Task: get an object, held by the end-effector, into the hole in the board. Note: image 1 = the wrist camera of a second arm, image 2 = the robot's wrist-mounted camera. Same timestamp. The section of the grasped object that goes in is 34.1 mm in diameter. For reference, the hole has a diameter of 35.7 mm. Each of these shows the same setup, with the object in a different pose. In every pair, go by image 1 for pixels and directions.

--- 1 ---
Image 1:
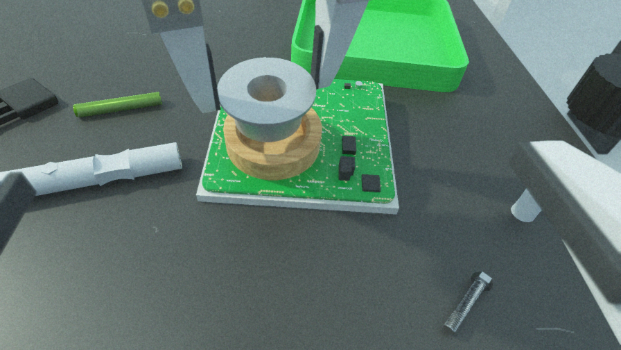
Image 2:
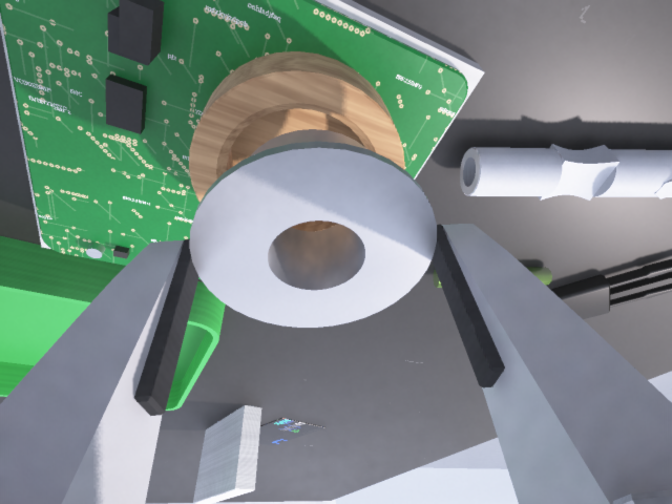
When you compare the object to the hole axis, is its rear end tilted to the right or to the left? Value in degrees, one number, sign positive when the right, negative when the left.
0

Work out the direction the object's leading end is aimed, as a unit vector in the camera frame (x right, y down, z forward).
[-0.04, 0.59, 0.81]

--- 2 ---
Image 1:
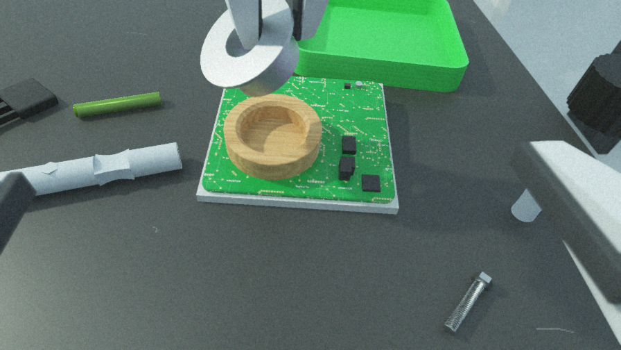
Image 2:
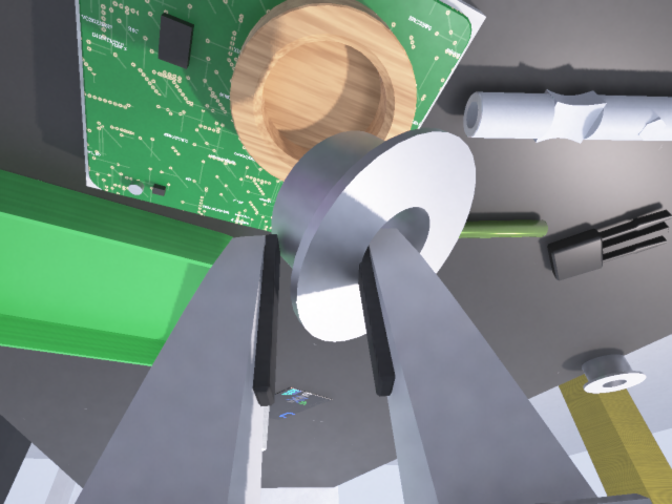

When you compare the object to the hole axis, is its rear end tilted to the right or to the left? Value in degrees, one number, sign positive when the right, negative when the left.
-30

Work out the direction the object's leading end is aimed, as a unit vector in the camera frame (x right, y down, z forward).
[0.45, 0.33, 0.83]

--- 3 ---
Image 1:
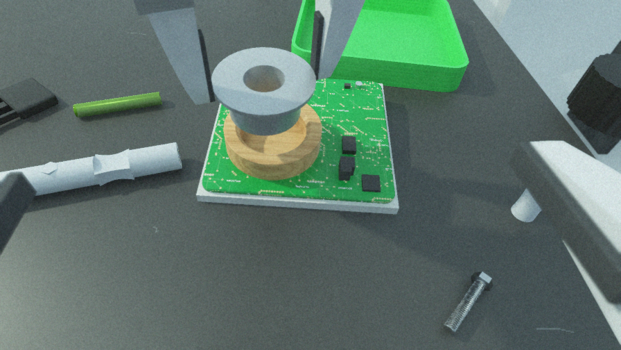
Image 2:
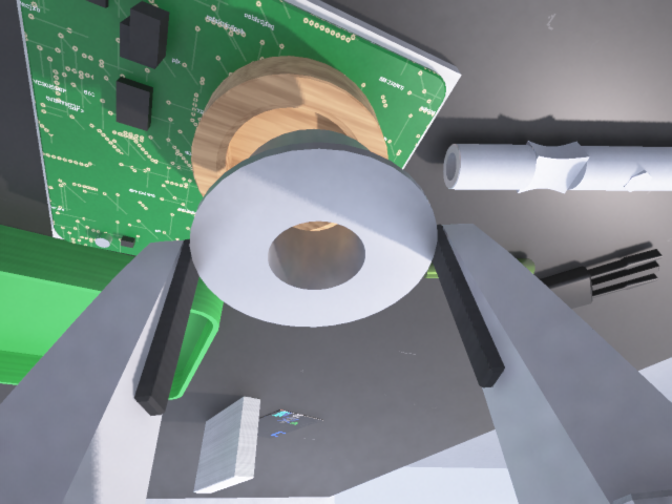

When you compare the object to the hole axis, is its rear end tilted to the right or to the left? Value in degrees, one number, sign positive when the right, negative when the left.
0

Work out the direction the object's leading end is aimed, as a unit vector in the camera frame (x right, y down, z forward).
[-0.05, 0.60, 0.80]

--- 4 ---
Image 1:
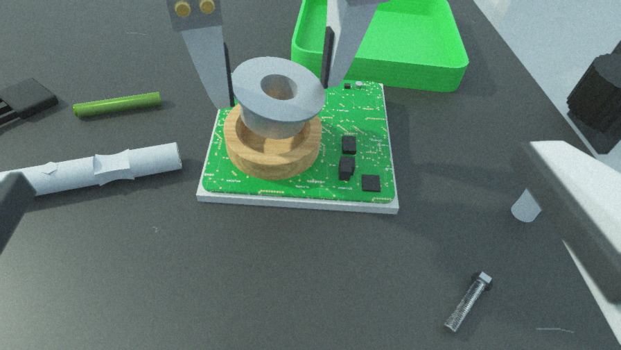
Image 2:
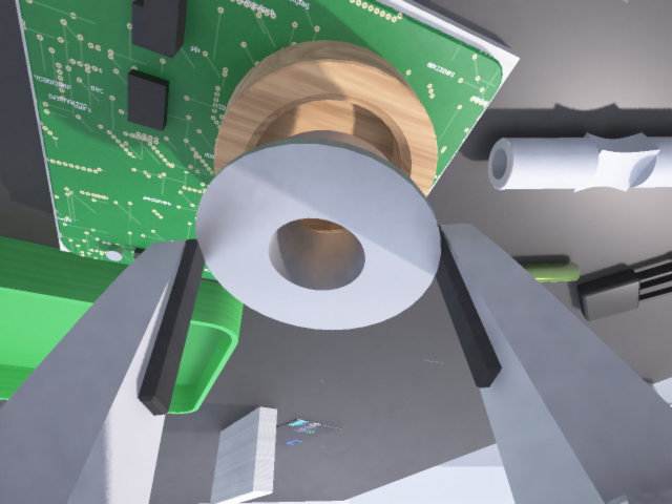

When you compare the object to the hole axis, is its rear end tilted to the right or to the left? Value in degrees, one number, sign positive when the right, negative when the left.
10

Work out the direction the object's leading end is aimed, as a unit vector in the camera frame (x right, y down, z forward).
[-0.23, 0.59, 0.77]

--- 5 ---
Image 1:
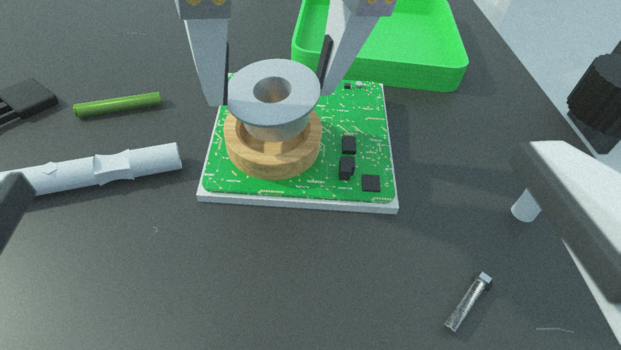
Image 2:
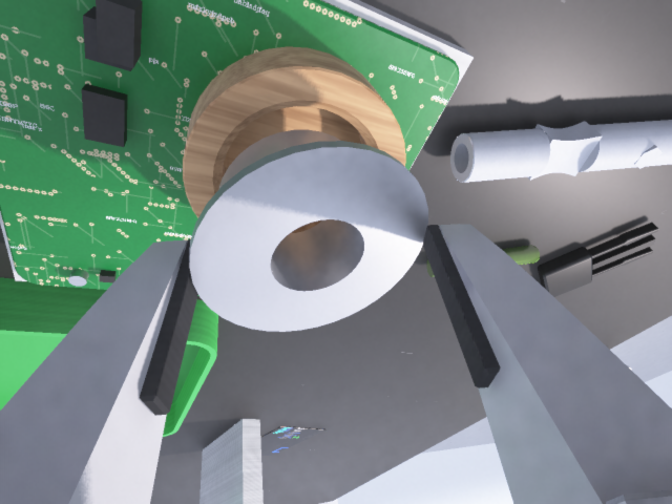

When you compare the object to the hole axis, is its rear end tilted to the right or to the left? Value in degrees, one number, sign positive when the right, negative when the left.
-6

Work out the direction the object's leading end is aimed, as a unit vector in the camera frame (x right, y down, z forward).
[0.05, 0.57, 0.82]
